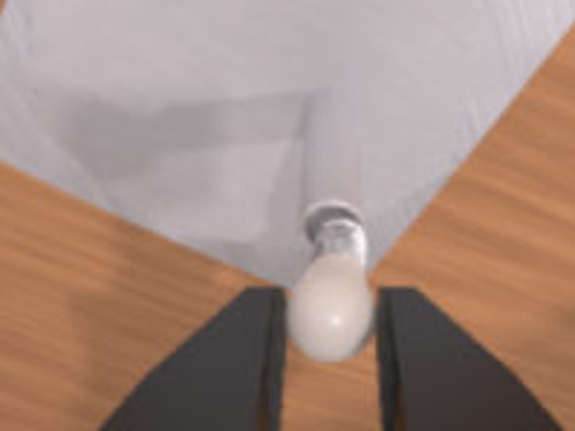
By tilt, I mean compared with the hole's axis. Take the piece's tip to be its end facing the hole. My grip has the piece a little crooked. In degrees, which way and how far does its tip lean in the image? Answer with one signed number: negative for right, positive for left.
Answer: -6°
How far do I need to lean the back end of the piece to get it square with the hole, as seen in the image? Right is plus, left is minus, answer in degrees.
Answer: 6°
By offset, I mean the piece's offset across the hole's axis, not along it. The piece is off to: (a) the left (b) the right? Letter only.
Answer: b
